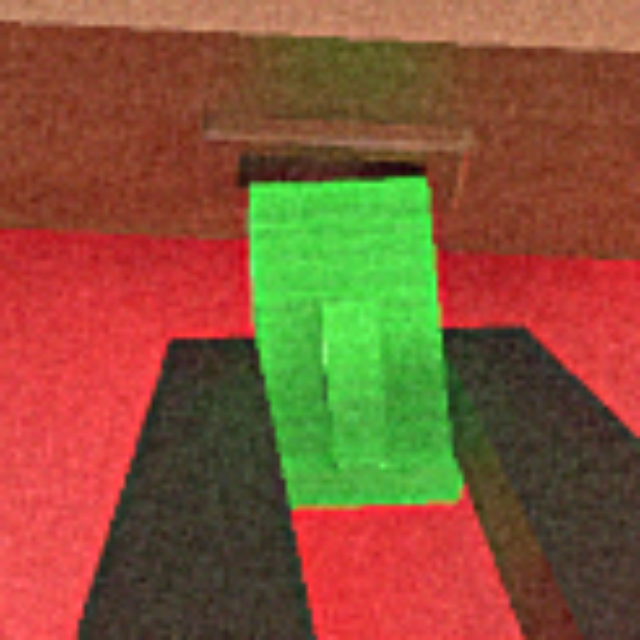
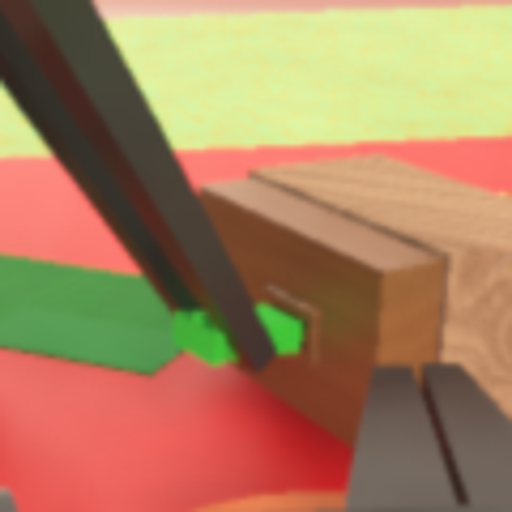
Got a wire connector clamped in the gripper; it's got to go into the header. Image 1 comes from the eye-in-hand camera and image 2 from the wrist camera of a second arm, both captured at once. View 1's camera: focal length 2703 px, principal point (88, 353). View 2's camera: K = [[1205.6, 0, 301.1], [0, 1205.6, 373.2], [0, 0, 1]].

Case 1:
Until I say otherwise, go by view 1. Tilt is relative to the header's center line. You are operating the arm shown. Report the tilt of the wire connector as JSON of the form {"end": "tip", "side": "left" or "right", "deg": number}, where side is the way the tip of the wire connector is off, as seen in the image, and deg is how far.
{"end": "tip", "side": "left", "deg": 6}
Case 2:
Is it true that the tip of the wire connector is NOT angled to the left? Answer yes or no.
no
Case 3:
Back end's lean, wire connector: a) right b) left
a
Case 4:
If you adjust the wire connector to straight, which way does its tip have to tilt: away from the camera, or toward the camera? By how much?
Toward the camera, 6 degrees
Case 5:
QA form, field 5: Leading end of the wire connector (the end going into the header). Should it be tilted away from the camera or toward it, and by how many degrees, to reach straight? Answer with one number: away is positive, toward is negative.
-6°
